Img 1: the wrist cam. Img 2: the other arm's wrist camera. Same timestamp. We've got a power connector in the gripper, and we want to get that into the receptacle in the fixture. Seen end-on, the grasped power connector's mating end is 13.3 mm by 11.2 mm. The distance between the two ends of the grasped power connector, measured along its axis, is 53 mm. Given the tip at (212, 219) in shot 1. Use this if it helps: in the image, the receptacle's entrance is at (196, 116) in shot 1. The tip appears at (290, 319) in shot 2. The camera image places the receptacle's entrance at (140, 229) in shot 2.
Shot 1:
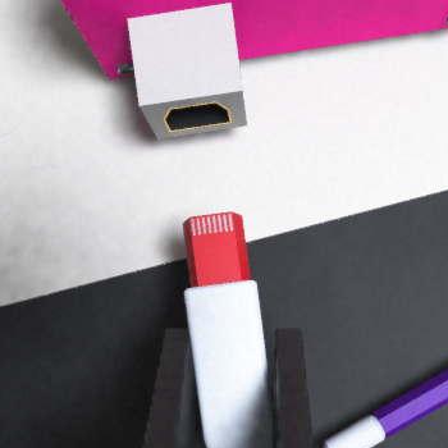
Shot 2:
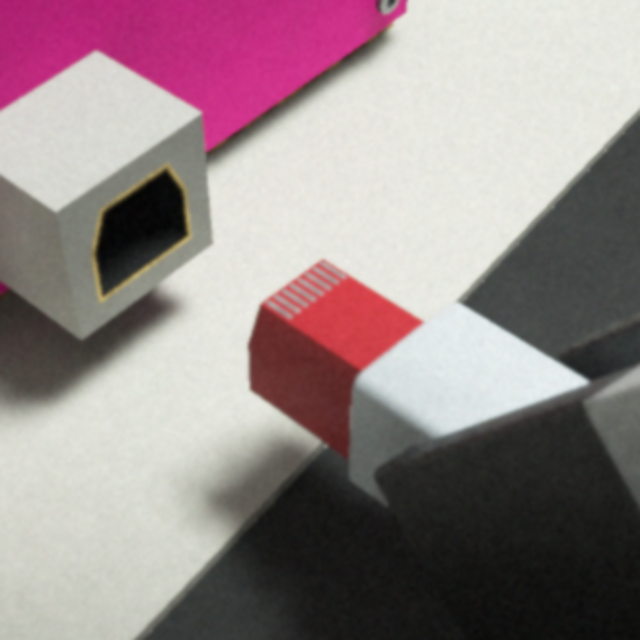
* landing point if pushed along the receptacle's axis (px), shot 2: (143, 222)
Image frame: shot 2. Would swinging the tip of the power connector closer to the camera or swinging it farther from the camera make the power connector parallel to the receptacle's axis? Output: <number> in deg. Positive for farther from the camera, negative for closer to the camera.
0.0
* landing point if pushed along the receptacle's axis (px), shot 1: (198, 115)
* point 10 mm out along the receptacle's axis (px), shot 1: (202, 162)
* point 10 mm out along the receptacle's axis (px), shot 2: (201, 269)
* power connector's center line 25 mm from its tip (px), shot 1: (227, 332)
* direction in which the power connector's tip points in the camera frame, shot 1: [-0.13, -0.99, -0.04]
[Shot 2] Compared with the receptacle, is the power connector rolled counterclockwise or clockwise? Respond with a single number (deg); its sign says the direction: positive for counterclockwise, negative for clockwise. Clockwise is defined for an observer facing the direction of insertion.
-2.1
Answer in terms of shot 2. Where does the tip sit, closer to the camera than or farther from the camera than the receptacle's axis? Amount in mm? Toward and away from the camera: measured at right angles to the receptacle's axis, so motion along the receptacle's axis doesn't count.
0.2 mm closer
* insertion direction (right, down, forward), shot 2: [-0.69, -0.54, 0.48]
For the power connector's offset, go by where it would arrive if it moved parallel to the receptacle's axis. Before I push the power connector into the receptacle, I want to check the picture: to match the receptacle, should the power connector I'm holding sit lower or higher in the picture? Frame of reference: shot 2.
lower
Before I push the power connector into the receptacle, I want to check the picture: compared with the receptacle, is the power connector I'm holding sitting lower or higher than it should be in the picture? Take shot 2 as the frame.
higher
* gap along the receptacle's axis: 22.9 mm
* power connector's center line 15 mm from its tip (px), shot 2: (398, 390)
